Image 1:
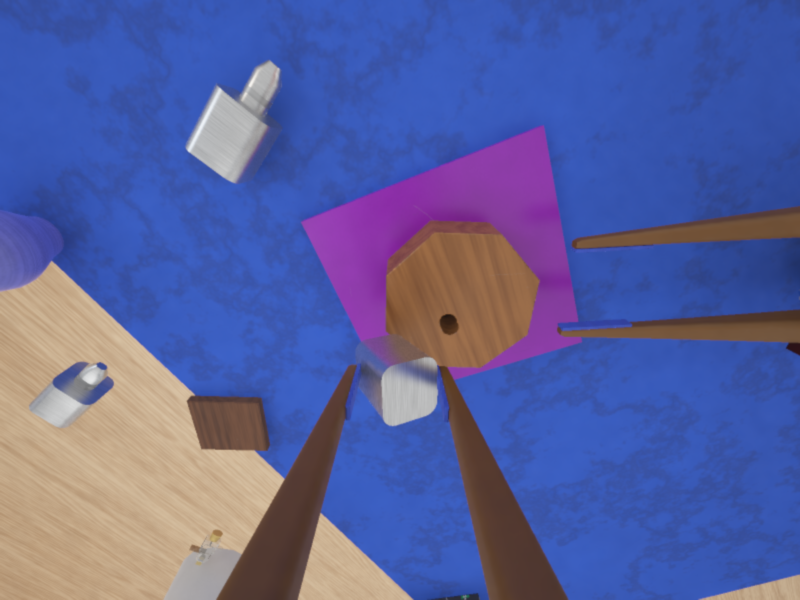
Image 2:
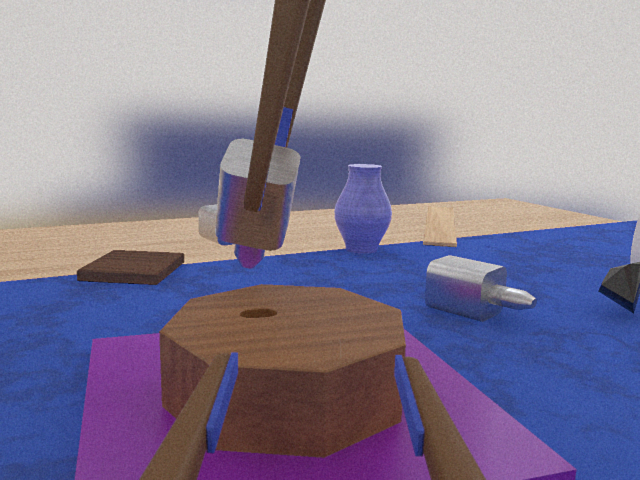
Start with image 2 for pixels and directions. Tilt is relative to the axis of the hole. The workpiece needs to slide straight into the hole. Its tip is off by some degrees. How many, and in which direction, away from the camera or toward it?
28 degrees, away from the camera.
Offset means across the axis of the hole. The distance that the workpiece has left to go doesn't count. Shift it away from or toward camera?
Toward
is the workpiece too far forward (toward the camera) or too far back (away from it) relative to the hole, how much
too far back, 40.7 mm
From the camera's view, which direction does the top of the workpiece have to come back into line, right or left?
Left
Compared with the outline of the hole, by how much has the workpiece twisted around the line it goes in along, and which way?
Clockwise, 22°.
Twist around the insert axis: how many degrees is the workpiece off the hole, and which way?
22°, clockwise
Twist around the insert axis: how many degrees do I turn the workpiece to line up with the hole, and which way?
22°, counterclockwise
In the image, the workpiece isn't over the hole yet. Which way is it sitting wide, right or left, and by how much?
Left, 3.5 mm
